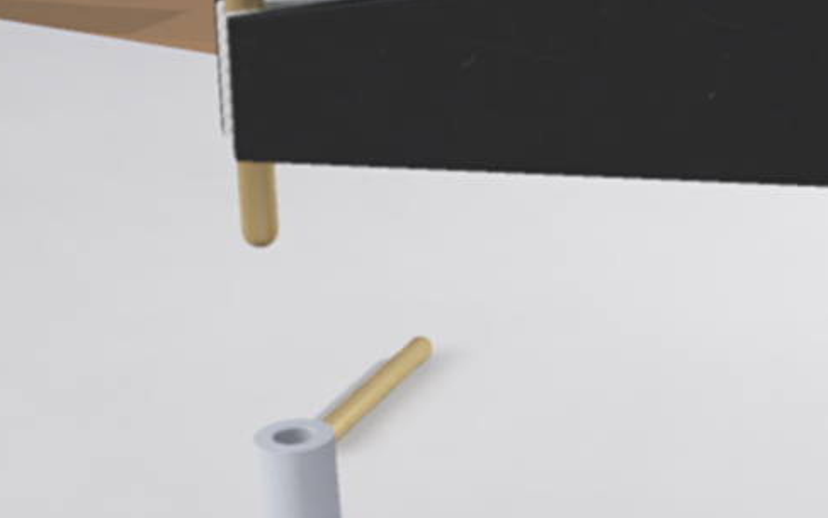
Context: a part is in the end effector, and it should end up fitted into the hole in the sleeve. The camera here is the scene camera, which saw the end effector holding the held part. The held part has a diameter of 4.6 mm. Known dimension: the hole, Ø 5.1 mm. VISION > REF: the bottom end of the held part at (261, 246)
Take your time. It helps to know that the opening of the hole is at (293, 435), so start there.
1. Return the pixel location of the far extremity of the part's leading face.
(261, 244)
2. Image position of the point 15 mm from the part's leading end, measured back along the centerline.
(253, 129)
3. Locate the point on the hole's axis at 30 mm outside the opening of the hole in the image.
(273, 210)
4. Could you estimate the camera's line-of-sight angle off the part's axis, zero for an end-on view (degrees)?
71
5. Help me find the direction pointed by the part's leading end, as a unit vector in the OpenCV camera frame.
[0.01, 0.95, 0.32]
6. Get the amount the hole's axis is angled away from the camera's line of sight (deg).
66
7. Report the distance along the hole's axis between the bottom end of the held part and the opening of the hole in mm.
25.5 mm
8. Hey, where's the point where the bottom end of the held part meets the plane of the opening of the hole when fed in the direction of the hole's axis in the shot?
(278, 437)
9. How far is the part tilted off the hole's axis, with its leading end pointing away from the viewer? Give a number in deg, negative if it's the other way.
0
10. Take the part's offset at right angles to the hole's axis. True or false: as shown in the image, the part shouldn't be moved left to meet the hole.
True
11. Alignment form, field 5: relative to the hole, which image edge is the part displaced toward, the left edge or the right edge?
Left edge
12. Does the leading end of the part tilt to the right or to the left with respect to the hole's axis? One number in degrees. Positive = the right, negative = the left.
-1
